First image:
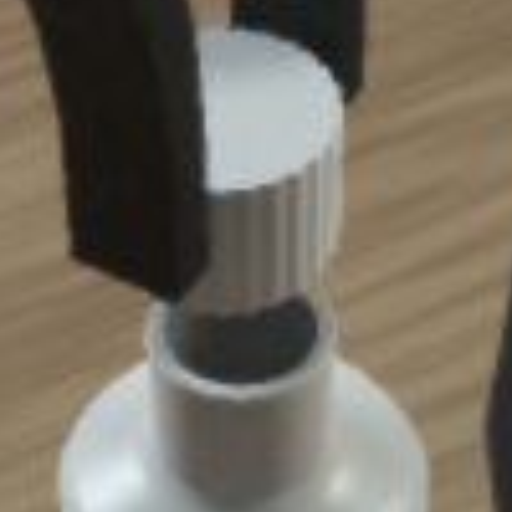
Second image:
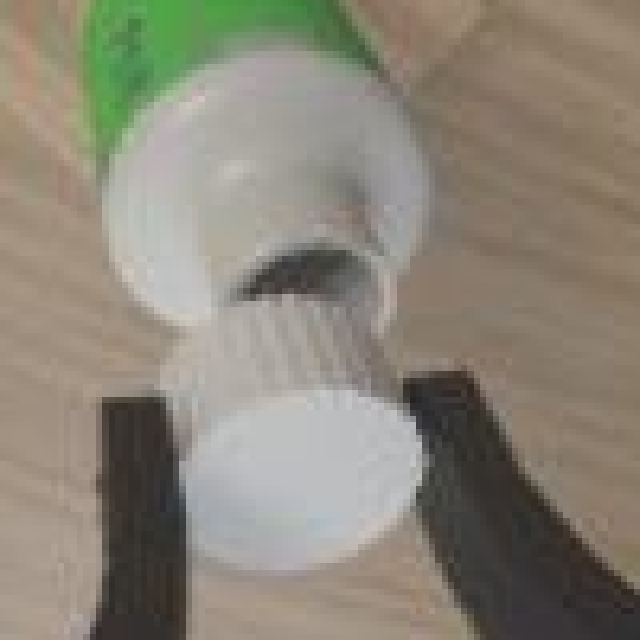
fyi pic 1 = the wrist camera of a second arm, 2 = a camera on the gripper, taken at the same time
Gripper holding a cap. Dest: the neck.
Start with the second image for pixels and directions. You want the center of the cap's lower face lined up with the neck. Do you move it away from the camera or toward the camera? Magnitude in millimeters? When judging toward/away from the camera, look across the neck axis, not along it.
3 mm toward

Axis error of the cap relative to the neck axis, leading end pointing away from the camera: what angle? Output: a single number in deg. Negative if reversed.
0

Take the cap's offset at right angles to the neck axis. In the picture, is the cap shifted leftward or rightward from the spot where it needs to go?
It's shifted leftward.

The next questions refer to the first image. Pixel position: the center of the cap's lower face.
[221, 231]

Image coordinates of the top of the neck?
[240, 328]

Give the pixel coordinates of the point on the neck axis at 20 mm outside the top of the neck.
[238, 170]

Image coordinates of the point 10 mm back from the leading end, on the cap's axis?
[219, 151]

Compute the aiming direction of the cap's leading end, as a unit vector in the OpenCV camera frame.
[0.05, 0.67, 0.74]

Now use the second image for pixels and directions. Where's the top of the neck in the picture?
[310, 308]

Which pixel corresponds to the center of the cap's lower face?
[271, 387]

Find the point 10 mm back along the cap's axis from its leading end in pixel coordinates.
[289, 449]

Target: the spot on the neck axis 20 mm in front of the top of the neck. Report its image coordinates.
[354, 427]

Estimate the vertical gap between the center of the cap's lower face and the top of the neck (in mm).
6

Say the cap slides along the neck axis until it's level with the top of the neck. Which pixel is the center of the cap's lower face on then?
[260, 351]

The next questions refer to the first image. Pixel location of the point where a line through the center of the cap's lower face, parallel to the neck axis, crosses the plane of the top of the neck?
[222, 279]

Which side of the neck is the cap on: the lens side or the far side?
the far side

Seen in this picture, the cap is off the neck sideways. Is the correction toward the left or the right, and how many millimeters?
Toward the right, 2 mm

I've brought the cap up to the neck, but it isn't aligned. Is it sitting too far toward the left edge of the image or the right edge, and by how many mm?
The left edge, 2 mm
